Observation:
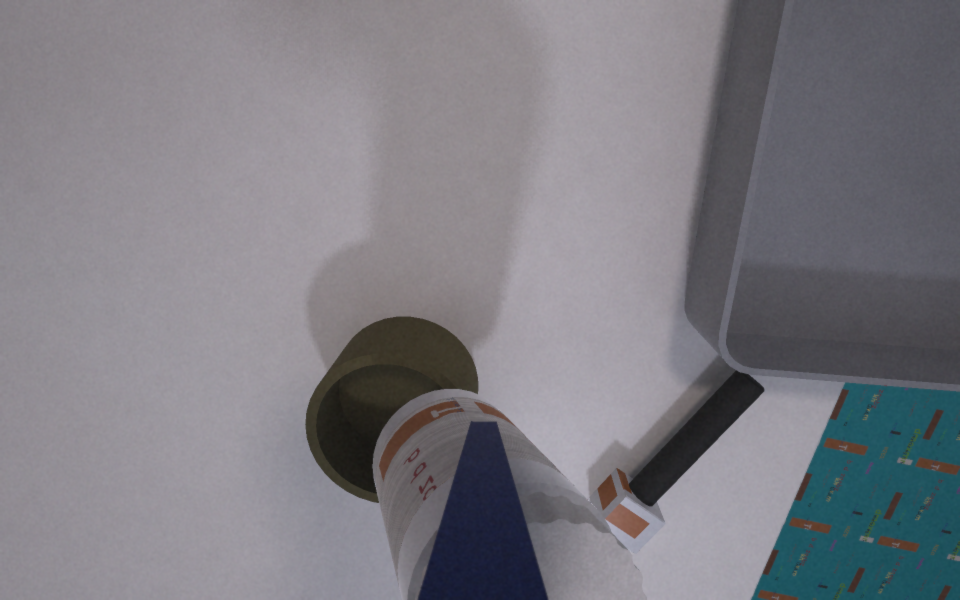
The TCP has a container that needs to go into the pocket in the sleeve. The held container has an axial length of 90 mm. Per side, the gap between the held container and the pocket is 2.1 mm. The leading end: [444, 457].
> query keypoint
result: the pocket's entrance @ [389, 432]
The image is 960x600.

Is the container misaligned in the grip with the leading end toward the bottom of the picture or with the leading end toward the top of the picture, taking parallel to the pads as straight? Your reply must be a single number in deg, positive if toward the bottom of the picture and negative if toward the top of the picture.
9
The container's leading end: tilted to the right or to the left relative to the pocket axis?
left
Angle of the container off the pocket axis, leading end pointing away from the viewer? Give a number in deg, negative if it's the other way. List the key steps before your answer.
Leading end at [444, 457]
10 mm back along its center line: [451, 468]
If it were straight, that would be at [441, 473]
The difference has a component of 6.1 px toward the viewer
At about 2.66 px/mm, that's 6.1 / 2.66 = 2.3 mm
Its tail end leans asin(2.3 / 10) = 13° that way, so its leading end points away from the viewer
=> 13
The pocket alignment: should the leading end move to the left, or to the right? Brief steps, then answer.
Leading end at [444, 457], pocket at [389, 432]
Gap along the axis ≈ 12.3 mm
Pushed straight in, it lands at [448, 438]
Its miss has a component of 58.7 px to the right
Scale that way ≈ 2.74 px/mm
Offset = 58.7 / 2.74 = 21.4 mm
=> left
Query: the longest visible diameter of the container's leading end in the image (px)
135
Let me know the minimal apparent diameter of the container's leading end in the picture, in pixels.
120
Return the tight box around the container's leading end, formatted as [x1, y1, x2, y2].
[378, 393, 507, 519]
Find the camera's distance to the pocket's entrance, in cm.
22.2 cm
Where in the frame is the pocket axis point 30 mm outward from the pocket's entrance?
[371, 479]
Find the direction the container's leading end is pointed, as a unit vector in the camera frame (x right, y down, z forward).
[-0.27, -0.13, 0.95]
